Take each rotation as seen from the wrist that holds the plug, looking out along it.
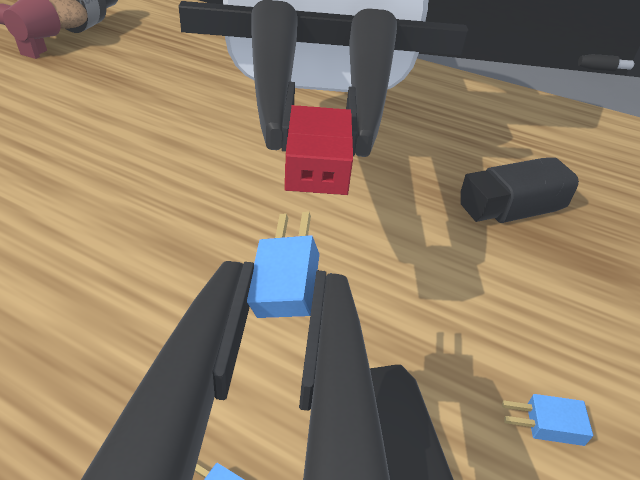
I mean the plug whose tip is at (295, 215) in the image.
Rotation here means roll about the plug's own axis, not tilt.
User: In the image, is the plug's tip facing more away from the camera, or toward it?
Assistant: away
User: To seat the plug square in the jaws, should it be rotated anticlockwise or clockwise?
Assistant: clockwise
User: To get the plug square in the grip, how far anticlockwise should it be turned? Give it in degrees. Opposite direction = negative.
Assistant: -17
